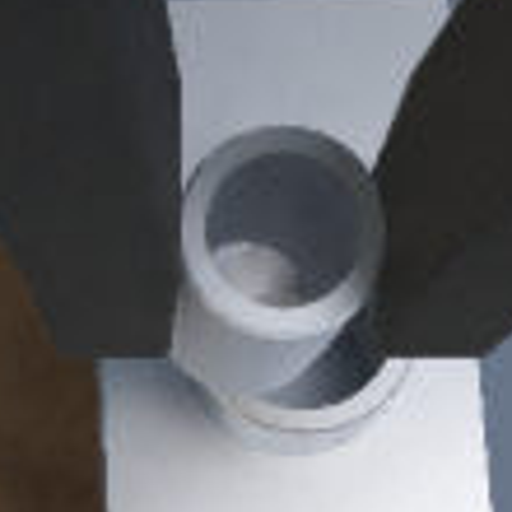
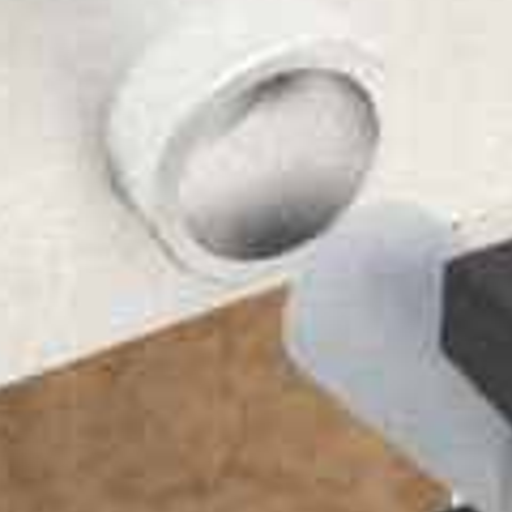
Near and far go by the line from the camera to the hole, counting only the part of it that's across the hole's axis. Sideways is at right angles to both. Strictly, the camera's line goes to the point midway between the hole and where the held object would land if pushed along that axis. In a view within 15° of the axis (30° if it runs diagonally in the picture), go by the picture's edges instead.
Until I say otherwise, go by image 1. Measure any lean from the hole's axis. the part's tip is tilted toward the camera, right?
no
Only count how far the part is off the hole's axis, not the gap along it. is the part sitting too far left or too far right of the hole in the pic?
too far left
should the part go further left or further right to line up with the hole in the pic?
further right
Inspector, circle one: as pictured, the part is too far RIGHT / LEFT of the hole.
Left
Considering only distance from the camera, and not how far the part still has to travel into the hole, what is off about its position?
It is too close to the camera
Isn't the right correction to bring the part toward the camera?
No
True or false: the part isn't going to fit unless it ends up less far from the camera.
False
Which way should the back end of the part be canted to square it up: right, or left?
It should be canted left.
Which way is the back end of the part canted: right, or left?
It's canted right.
